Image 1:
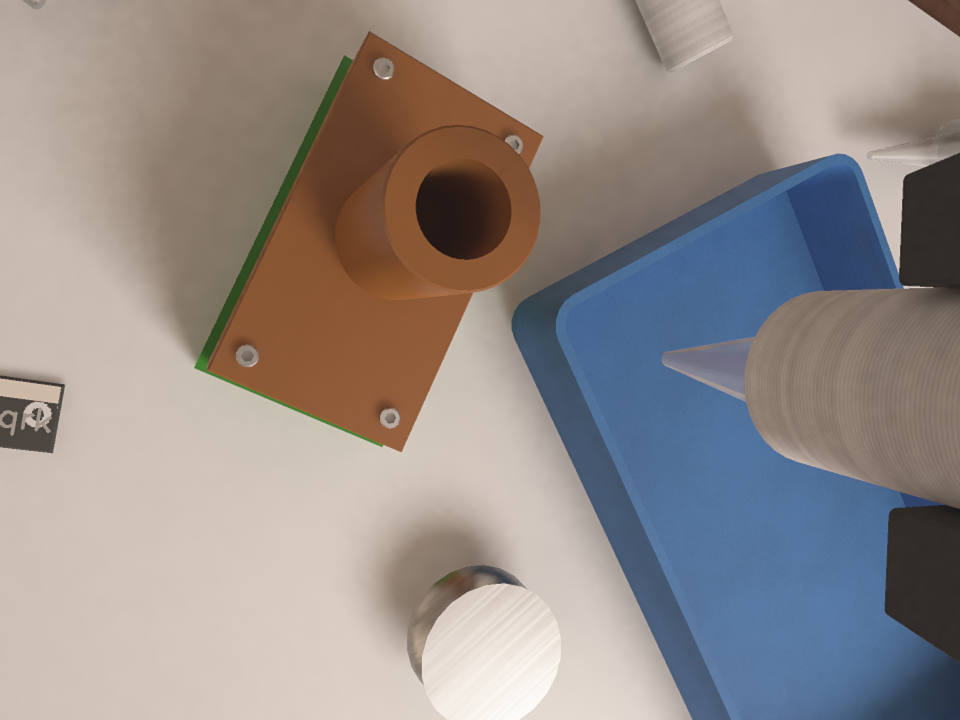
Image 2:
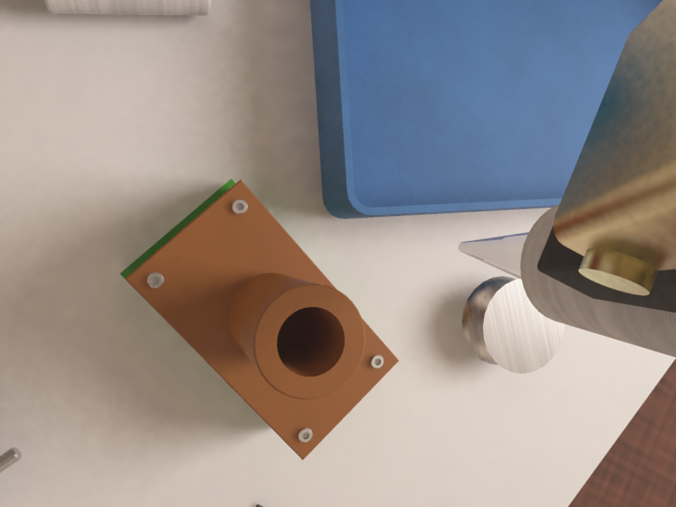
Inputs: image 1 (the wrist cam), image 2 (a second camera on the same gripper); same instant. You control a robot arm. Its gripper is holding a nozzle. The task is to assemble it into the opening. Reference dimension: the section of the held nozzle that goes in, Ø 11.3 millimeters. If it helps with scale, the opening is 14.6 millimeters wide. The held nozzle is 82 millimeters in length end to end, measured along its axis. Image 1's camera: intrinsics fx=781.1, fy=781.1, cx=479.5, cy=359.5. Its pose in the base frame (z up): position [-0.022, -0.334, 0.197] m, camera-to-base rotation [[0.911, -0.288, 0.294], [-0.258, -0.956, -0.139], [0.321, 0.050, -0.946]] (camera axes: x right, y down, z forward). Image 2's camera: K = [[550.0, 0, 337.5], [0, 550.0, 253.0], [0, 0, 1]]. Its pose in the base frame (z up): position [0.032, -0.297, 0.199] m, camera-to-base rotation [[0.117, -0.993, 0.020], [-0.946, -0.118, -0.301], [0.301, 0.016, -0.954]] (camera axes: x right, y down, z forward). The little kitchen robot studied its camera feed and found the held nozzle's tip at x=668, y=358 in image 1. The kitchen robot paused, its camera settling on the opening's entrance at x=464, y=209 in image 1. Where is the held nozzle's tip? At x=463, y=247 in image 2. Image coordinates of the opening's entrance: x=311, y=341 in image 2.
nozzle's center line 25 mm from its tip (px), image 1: x=769, y=371
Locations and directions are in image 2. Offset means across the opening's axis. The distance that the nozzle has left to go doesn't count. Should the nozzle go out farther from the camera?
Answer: No
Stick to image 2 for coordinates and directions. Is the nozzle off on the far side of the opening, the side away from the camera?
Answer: Yes
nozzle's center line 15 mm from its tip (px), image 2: x=503, y=252
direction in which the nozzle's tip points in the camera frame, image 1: [-0.26, -0.06, 0.96]
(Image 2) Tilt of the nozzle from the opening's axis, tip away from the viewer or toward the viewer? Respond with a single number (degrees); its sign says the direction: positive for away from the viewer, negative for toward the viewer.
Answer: 0
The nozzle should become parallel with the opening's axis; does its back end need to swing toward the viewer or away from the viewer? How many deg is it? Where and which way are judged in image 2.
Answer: 0°
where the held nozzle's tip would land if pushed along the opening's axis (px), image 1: x=648, y=357
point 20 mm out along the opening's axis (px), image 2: x=341, y=361
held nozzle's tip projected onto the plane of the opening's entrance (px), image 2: x=449, y=246
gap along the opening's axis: 6 mm
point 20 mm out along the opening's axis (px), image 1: x=515, y=187
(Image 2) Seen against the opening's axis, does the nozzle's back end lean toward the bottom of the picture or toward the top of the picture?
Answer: down
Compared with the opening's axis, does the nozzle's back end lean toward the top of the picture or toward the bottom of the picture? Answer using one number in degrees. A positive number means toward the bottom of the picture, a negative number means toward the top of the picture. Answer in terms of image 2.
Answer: 4
